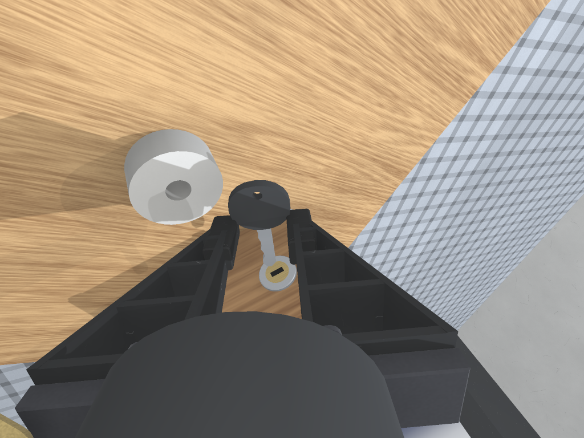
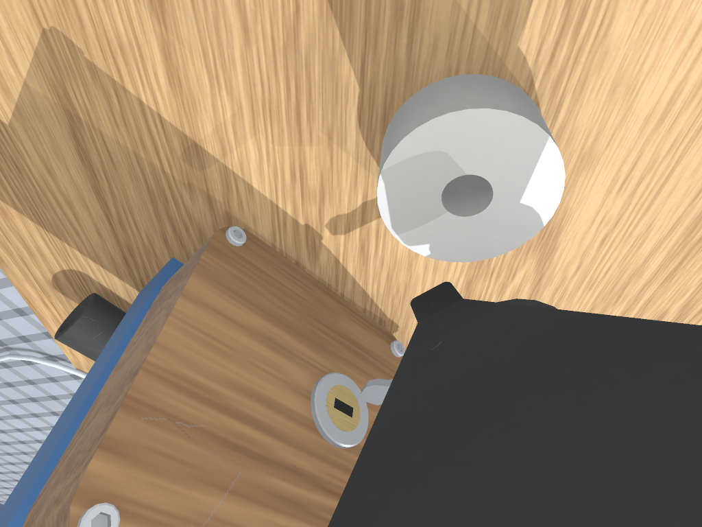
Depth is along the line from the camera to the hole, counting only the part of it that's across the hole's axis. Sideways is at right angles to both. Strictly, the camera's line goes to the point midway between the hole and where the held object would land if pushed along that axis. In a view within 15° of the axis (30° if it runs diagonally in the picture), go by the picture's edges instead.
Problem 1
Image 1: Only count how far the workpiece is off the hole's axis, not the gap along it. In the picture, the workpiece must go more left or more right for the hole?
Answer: More right
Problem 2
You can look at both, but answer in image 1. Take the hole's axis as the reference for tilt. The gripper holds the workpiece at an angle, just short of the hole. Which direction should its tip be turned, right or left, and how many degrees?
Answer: Right, 11.5 degrees
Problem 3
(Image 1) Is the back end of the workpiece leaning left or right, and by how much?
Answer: Right, 11.5°
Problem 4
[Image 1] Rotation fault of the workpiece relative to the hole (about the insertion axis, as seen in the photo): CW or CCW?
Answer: CW
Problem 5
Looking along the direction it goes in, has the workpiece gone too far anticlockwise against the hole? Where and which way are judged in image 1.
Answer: No
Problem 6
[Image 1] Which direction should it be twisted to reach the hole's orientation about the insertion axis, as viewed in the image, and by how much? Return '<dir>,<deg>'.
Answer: counterclockwise,20.1
